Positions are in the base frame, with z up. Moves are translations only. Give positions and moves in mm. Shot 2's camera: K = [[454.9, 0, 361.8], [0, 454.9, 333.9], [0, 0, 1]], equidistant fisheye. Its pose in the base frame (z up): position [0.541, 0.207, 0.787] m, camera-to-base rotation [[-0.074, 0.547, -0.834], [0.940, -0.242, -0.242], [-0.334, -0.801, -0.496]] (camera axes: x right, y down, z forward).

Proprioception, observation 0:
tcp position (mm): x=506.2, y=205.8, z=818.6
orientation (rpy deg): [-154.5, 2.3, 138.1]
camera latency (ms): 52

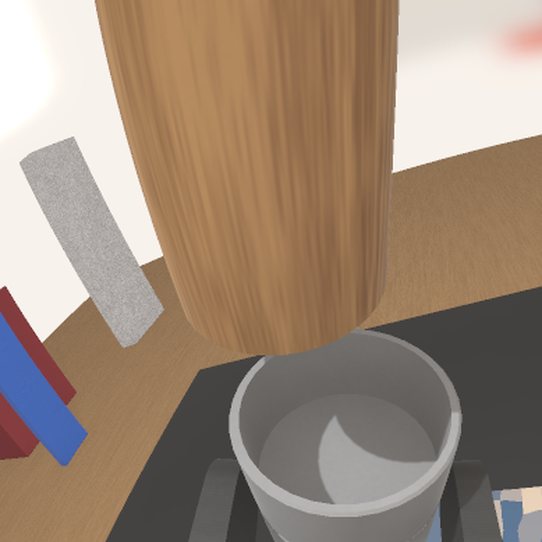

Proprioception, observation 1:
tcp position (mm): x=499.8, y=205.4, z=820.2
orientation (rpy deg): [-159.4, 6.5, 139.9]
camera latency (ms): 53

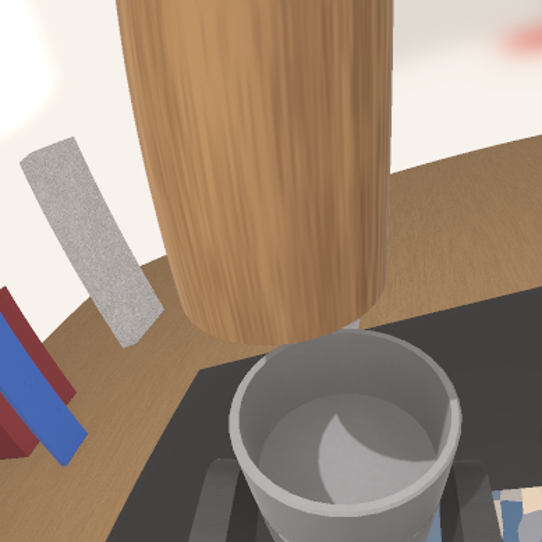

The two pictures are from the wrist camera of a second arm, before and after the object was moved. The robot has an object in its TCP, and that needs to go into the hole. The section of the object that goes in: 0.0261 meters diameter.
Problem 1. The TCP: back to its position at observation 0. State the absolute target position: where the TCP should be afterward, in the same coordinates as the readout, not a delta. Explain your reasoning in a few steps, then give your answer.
Now at x=499.8, y=205.4, z=820.2
Move by x=6.4, y=0.4, z=-1.6
x: 499.8 + 6.4 = 506.2
y: 205.4 + 0.4 = 205.8
z: 820.2 - 1.6 = 818.6
Answer: x=506.2, y=205.8, z=818.6
